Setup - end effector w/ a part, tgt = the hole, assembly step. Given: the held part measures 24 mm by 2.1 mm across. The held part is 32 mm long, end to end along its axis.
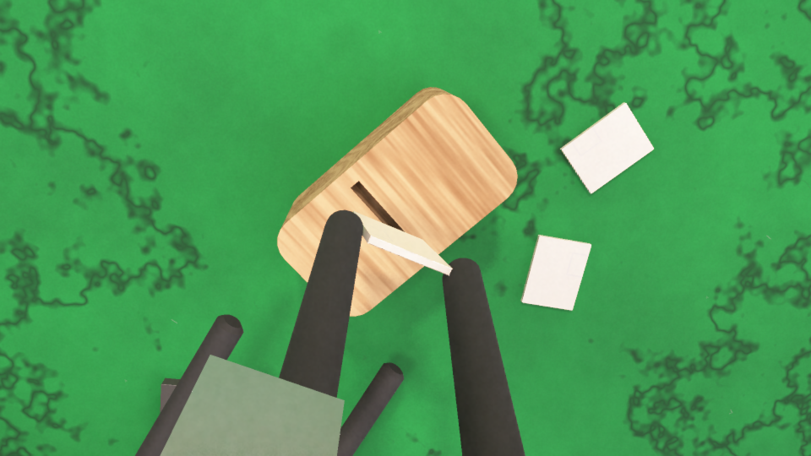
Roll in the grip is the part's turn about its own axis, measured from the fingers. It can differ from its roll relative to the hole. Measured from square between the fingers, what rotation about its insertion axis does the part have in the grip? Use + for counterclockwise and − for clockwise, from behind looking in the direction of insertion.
-1.6°
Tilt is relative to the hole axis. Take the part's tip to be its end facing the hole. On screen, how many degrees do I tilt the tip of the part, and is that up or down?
3.2°, up
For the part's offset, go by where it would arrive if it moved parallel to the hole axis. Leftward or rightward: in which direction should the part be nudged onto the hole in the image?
Leftward
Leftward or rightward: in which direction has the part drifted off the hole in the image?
Rightward
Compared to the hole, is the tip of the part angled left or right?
Left.
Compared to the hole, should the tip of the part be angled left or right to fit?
Right.
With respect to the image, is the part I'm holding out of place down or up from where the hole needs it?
up
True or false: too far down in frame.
False
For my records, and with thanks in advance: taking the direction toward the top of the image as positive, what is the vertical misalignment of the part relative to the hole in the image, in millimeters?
+1.8 mm
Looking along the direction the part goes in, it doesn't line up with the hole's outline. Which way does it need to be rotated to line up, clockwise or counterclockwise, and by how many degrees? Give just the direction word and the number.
clockwise 24.1
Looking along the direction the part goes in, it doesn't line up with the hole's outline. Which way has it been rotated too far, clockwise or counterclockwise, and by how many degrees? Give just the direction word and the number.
counterclockwise 24.1
